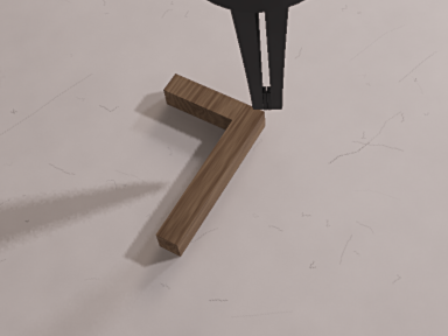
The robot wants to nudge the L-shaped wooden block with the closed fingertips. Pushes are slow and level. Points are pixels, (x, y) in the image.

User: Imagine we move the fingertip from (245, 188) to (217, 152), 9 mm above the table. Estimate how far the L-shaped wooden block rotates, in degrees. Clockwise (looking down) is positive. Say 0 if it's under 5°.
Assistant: 0
